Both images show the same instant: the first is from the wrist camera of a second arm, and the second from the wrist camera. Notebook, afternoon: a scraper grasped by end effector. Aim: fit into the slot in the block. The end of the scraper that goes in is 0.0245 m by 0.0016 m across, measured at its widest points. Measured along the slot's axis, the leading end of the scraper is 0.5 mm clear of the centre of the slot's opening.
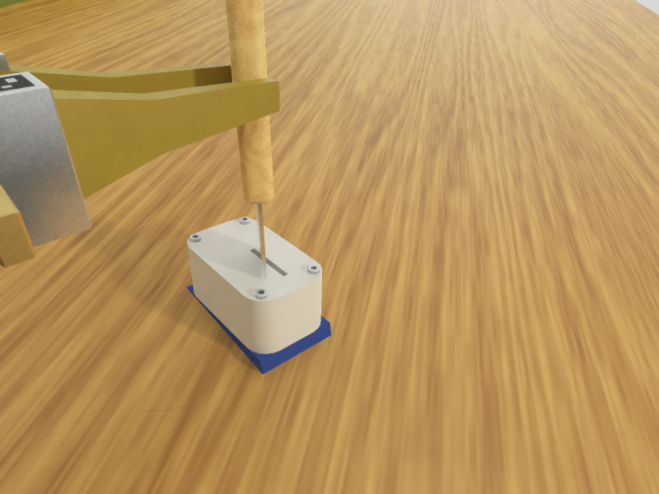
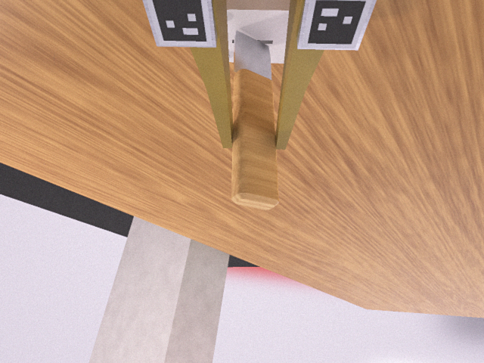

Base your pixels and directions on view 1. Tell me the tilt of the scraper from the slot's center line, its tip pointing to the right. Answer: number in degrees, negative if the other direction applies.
1
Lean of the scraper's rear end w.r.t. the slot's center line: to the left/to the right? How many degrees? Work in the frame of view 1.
left, 1°
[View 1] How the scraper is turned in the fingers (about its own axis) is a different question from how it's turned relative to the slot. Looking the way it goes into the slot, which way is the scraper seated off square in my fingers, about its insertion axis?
Clockwise
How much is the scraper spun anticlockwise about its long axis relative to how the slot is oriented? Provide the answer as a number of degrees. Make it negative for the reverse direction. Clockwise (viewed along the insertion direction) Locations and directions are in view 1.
-30
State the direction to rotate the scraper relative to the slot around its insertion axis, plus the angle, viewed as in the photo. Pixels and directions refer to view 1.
counterclockwise, 30°
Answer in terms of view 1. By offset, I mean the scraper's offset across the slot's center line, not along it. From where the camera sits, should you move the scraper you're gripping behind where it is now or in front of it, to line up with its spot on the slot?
Behind
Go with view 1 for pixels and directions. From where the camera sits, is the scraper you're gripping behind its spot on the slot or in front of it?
In front
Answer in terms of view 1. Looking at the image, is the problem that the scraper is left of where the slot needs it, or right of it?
It's left of it.
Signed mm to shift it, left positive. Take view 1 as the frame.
-2.3 mm
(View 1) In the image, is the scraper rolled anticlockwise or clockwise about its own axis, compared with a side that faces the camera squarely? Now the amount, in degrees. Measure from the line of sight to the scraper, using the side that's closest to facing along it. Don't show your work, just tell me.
anticlockwise, 2°
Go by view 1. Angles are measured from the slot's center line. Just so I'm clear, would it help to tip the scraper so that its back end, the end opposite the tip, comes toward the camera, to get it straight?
Yes
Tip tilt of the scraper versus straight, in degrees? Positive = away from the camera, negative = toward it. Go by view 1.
-2°
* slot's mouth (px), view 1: (268, 261)
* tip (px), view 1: (262, 263)
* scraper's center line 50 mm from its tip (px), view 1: (254, 151)
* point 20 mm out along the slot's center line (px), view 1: (266, 221)
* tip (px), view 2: (252, 38)
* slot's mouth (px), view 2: (252, 41)
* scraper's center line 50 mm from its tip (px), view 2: (253, 102)
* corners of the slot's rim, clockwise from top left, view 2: (232, 39), (272, 40), (272, 43), (232, 43)
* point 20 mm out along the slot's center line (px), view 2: (251, 65)
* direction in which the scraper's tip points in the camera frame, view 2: [-0.01, -0.90, 0.43]
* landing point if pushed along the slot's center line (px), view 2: (252, 38)
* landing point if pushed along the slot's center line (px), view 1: (263, 264)
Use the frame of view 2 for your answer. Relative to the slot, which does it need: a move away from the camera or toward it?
away
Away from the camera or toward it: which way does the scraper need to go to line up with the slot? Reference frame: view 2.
away
